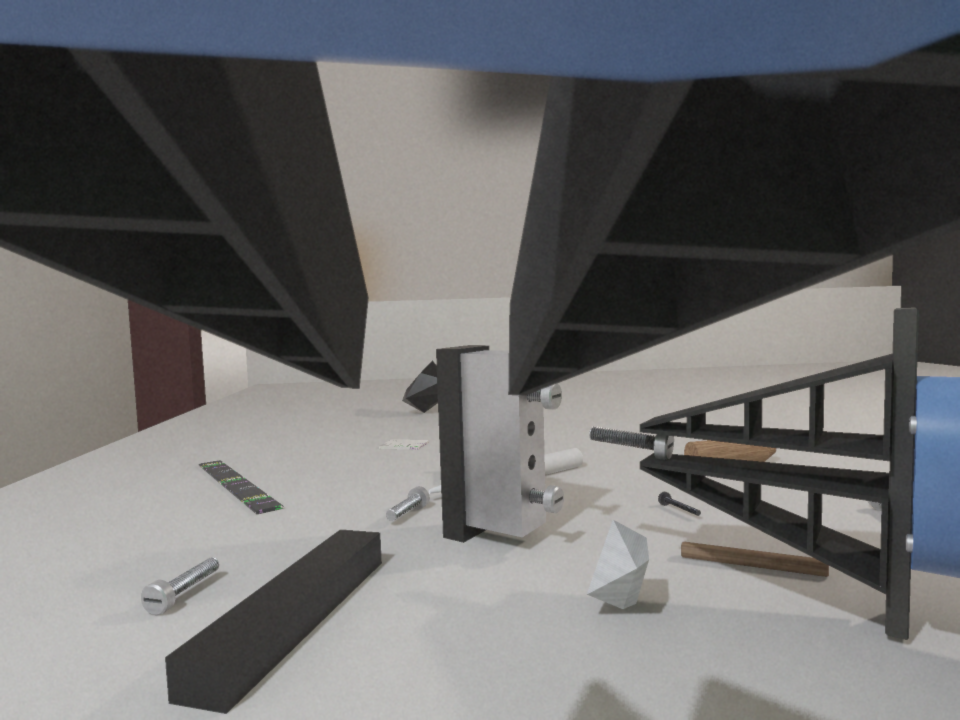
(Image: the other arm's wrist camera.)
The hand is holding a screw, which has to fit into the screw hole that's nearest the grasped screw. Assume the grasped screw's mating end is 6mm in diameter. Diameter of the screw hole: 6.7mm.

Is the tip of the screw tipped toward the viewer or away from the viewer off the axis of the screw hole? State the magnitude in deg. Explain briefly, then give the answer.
If it were straight, the screw would be seen about 66° from end-on
It's seen about 69° from end-on
Its back end leans 69 - 66 = 3° away from the viewer, so its tip points toward the viewer
Answer: 3° toward

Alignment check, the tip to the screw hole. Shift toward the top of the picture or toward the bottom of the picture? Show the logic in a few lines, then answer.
Tip at (591, 433), screw hole at (531, 428)
Gap along the axis ≈ 28.6 mm
Pushed straight in, it lands at (530, 426)
Its miss has a component of 1.5 px toward the top of the picture
Scale that way ≈ 2.33 px/mm
Offset = 1.5 / 2.33 = 0.6 mm
Answer: down

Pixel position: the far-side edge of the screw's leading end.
(594, 433)

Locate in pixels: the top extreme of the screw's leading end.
(592, 425)

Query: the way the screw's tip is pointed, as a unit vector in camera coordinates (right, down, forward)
[-0.84, -0.09, 0.54]
